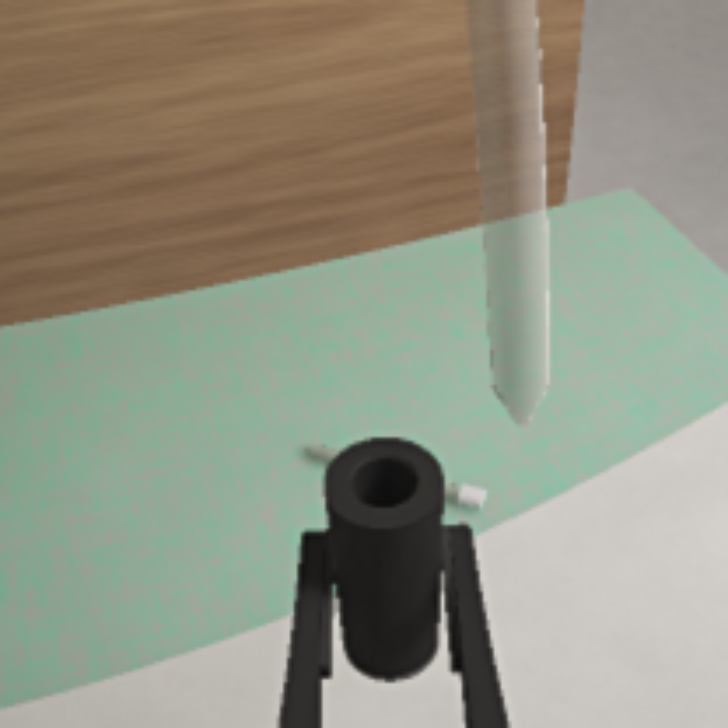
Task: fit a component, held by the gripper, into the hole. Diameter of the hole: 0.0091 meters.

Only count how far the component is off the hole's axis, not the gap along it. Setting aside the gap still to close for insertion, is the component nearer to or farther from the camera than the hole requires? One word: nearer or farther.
farther
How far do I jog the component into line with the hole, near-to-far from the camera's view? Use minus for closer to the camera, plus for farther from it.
-10 mm
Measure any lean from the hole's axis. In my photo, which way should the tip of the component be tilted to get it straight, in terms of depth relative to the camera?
Away from the camera
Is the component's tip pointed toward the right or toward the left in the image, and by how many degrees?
Toward the right, 4.6°
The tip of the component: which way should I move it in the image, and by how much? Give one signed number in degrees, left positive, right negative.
4.6°
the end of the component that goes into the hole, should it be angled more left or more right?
left
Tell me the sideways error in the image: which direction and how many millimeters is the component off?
Right, 19 mm
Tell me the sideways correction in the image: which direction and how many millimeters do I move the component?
Left, 19 mm
